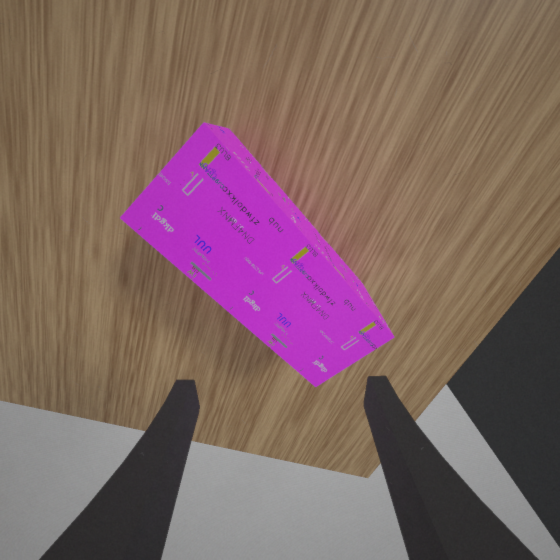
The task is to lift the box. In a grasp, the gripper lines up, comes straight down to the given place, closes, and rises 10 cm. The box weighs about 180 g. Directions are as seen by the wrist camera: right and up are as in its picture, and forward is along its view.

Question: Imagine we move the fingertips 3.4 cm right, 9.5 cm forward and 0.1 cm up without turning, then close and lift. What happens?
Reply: A finger hits the box on the way in.

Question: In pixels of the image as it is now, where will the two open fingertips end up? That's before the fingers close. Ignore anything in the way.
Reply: (281, 340) and (373, 338)

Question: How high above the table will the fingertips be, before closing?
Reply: 5.0 cm
